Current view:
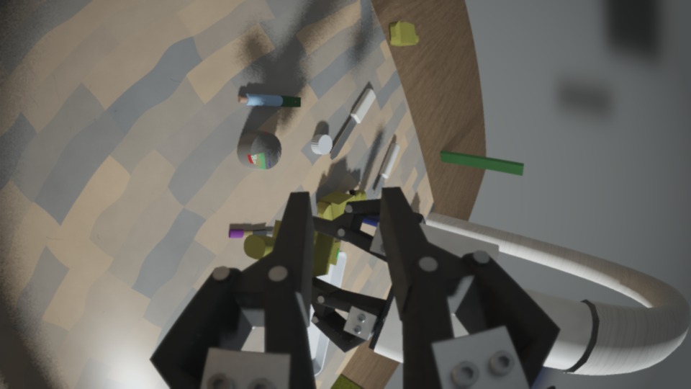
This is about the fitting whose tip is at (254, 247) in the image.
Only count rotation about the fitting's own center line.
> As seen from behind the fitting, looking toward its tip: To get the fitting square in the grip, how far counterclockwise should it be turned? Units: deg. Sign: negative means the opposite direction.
+6.3
